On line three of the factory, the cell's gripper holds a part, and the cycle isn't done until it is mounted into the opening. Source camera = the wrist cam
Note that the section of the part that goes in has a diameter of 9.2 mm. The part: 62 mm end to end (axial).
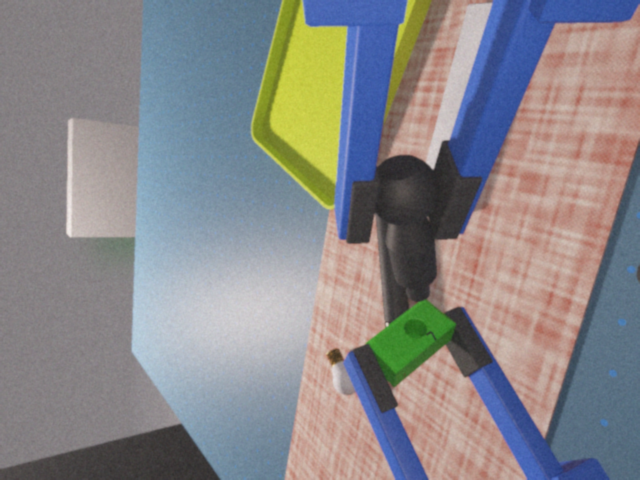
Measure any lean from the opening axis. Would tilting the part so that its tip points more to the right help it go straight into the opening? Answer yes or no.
no

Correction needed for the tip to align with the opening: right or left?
Right

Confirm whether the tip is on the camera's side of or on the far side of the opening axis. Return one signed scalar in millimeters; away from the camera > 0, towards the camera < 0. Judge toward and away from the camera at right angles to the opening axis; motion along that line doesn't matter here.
2.8

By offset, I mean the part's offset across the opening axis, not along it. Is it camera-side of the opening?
No.

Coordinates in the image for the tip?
(418, 293)

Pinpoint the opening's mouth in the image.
(415, 327)

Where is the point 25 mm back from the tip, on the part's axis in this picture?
(412, 249)

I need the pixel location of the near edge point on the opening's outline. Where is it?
(413, 337)

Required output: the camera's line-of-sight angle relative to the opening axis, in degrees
32.1

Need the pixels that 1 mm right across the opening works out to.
2.4

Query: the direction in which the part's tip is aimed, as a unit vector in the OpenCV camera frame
[0.24, 0.71, 0.66]

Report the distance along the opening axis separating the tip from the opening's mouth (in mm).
21.3

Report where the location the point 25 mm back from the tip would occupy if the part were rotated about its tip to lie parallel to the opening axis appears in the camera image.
(424, 252)

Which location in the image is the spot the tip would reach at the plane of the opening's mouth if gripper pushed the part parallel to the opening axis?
(414, 322)
